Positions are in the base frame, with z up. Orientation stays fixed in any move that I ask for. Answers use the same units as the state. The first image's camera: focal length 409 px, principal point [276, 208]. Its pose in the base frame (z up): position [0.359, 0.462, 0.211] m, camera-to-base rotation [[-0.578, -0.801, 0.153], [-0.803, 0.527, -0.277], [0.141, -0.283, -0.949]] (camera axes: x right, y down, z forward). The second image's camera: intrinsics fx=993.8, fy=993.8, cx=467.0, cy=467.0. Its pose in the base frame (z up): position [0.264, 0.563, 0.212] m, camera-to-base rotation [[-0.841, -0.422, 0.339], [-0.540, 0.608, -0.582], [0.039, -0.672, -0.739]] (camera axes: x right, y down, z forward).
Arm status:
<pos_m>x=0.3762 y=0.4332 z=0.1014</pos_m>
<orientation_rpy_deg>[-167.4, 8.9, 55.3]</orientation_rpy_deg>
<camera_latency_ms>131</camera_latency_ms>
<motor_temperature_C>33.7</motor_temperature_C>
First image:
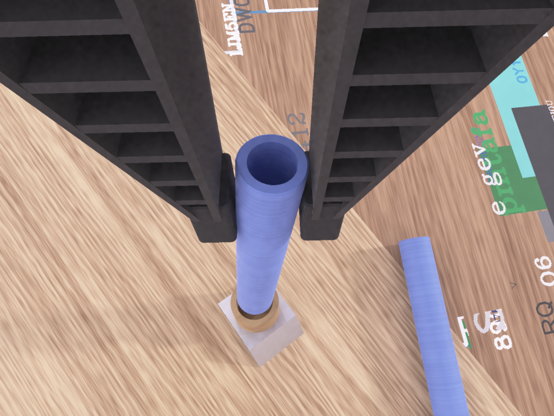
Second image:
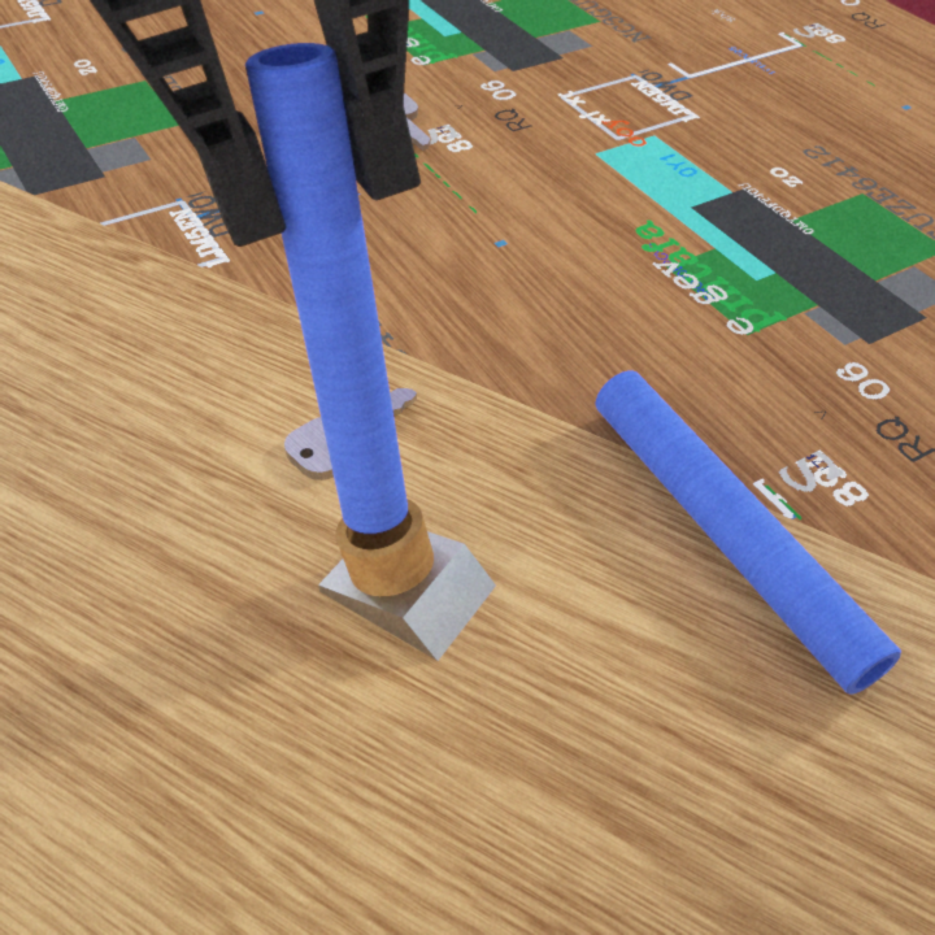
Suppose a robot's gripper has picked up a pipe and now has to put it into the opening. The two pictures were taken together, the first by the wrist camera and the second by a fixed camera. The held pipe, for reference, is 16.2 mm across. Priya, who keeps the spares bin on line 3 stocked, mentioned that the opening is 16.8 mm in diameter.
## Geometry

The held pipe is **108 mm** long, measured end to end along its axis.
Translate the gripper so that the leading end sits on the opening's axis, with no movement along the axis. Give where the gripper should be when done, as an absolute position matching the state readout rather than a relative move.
x=0.3756 y=0.4342 z=0.1016
